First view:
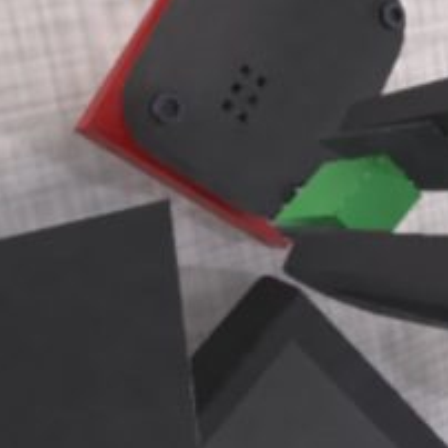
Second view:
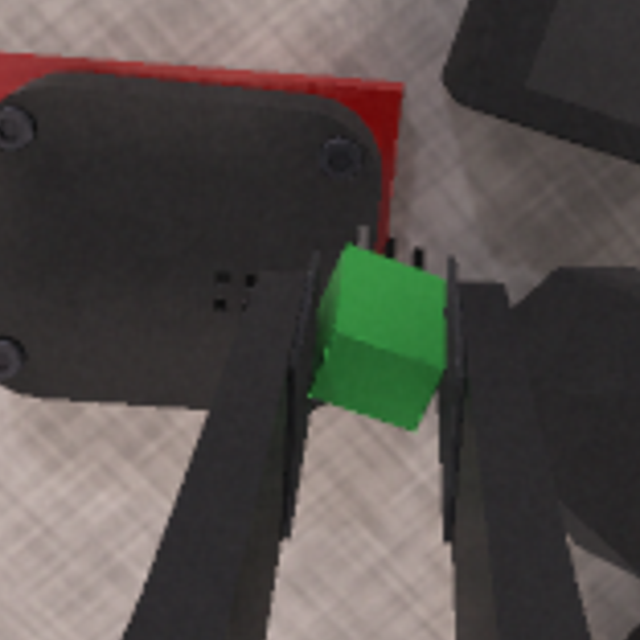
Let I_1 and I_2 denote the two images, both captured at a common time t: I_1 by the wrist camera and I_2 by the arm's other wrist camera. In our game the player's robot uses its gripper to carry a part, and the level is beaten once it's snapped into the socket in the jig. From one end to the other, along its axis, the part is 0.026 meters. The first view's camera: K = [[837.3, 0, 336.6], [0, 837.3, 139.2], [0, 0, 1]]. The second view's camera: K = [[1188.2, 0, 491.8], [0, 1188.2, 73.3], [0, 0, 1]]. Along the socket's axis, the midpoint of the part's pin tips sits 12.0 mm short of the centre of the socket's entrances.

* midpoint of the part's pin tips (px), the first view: (292, 212)
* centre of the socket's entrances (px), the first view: (244, 93)
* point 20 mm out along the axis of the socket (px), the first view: (310, 82)
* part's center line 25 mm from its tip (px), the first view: (374, 205)
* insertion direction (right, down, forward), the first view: [-0.57, 0.04, 0.82]
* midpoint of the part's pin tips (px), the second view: (384, 253)
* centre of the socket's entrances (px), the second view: (250, 294)
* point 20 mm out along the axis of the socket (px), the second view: (228, 363)
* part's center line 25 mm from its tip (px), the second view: (376, 375)
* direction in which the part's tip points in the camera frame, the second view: [-0.05, -0.33, 0.94]
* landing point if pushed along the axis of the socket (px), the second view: (385, 221)
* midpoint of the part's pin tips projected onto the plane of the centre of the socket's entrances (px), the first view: (254, 210)
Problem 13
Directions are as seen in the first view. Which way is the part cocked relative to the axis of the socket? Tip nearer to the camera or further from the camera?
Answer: further
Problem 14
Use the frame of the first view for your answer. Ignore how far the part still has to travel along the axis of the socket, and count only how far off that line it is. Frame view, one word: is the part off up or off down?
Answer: down
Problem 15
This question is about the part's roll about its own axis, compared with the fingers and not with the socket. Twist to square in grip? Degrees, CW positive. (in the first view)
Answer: -19°
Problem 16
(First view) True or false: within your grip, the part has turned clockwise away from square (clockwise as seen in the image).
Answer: True
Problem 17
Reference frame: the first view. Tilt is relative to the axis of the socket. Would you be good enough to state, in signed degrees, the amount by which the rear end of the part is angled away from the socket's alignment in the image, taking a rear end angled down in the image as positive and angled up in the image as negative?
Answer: -5°
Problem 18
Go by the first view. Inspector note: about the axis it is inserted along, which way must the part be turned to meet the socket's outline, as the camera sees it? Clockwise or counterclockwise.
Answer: counterclockwise
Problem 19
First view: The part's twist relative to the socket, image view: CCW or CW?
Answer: CW
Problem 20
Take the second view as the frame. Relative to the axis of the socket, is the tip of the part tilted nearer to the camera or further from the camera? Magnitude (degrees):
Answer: nearer, 8°
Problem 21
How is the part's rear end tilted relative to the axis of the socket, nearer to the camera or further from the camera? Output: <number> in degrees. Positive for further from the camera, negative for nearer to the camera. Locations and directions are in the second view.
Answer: +8
